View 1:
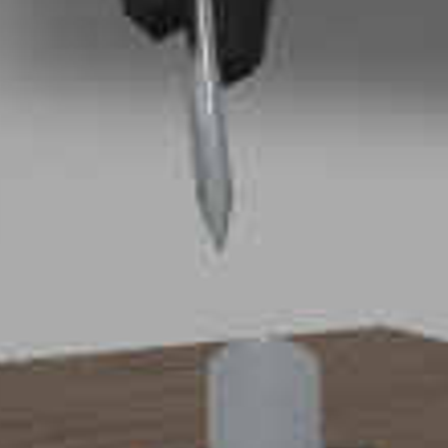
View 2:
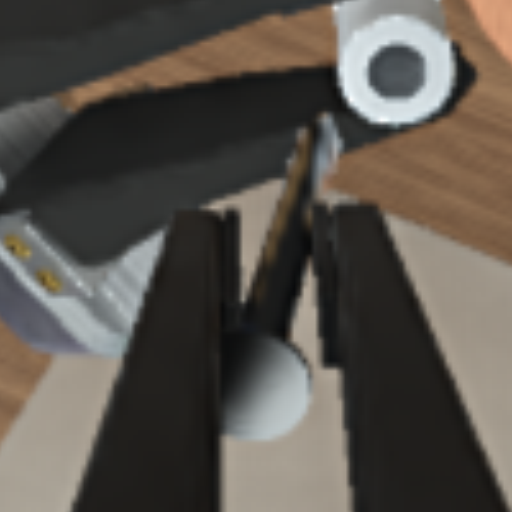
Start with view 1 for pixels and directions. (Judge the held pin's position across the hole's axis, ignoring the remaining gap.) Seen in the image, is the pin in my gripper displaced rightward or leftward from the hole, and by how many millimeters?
Leftward, 4.5 mm

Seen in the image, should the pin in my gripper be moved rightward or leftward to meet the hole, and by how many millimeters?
Rightward, 4.5 mm

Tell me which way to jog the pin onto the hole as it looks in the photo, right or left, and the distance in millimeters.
Right, 4.5 millimeters

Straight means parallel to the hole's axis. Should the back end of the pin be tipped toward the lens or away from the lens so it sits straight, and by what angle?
Away from the lens, 6°

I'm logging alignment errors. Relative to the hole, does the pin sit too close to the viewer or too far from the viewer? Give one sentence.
It sits too close to the viewer.

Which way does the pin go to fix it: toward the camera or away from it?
Away from the camera, 6.3 mm.

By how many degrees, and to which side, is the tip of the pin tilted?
4° to the right

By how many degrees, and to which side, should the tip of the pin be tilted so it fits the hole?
4° to the left

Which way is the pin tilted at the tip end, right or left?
Right
